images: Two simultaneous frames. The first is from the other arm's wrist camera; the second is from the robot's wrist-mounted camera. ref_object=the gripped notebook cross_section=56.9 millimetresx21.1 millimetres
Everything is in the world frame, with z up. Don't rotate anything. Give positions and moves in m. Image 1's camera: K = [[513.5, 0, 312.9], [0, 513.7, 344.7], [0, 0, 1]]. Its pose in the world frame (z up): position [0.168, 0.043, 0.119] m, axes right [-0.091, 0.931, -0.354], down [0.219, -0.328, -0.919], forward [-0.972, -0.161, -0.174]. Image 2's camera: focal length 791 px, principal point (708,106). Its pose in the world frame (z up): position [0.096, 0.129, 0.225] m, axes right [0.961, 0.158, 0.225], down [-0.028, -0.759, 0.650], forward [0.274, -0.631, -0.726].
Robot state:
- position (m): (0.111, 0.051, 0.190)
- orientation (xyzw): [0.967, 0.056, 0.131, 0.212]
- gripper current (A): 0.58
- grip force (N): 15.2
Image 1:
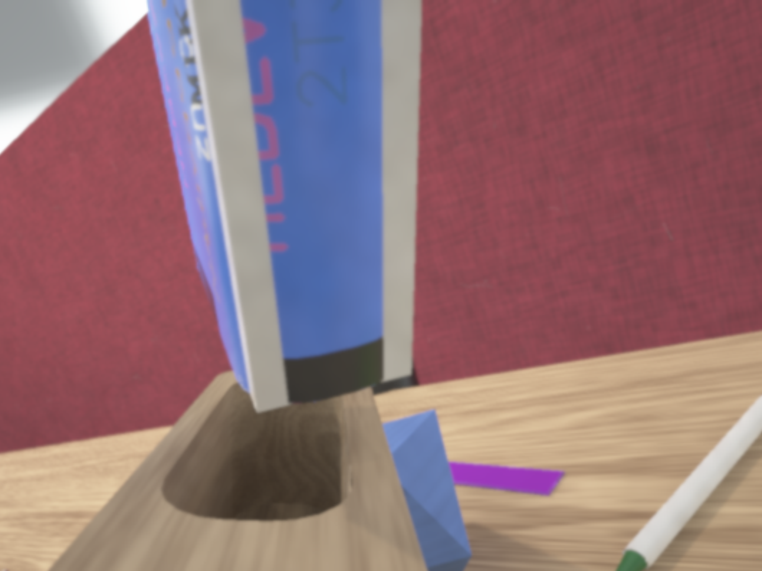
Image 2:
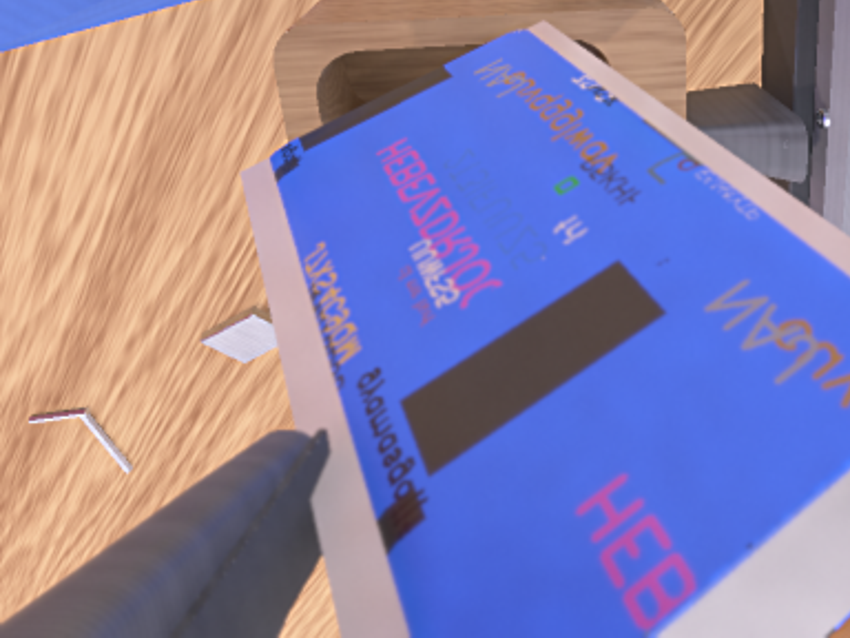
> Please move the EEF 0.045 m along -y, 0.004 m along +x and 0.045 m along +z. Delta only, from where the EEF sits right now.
(0.004, -0.045, 0.045)
